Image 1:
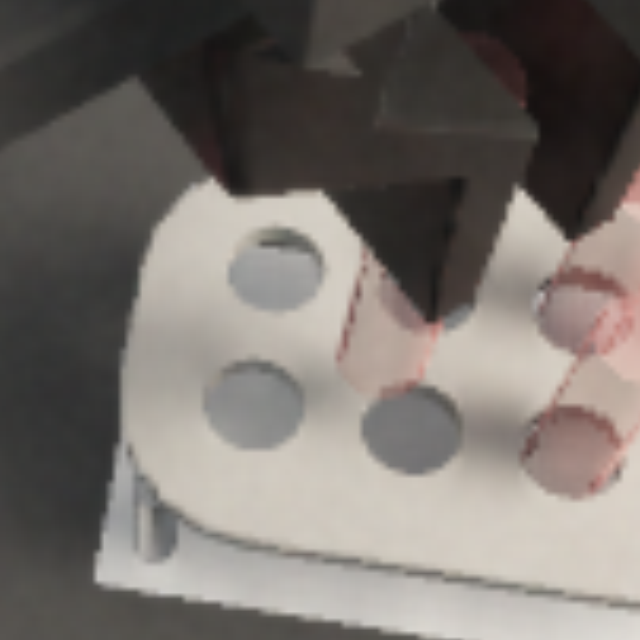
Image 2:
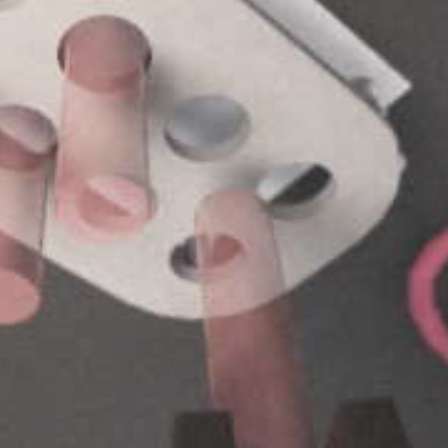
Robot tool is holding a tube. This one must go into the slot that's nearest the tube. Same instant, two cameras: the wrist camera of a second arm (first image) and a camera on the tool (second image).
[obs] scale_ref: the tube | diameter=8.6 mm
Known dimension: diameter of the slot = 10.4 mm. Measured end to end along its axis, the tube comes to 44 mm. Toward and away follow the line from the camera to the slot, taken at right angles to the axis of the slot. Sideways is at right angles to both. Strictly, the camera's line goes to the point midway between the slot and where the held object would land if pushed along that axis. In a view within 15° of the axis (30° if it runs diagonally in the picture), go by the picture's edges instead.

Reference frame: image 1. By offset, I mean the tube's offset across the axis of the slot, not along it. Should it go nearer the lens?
Yes

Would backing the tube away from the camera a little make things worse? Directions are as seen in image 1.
Yes

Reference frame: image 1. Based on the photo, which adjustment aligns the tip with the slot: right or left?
right

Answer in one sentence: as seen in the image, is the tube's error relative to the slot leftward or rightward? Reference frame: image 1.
Its error is leftward.

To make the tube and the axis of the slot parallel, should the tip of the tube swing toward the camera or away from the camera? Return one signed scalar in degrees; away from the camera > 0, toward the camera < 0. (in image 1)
0

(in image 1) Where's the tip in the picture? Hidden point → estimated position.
(380, 362)

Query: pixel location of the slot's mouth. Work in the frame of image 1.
(411, 427)

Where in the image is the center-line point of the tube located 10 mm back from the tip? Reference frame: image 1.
(395, 312)

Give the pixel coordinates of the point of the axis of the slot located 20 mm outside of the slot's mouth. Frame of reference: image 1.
(448, 335)

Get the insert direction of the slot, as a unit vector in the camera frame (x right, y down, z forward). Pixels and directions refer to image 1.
[0.04, 0.35, 0.94]

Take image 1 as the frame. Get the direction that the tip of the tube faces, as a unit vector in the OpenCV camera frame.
[0.04, 0.35, 0.94]

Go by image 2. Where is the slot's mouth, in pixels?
(207, 129)

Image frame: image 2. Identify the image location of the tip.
(231, 211)

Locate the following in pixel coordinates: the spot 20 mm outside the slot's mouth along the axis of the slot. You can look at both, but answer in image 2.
(225, 254)

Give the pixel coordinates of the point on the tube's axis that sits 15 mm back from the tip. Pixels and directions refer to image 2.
(247, 314)

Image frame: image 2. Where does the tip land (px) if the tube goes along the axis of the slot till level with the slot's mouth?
(222, 159)

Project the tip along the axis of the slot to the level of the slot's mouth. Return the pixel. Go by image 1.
(367, 402)
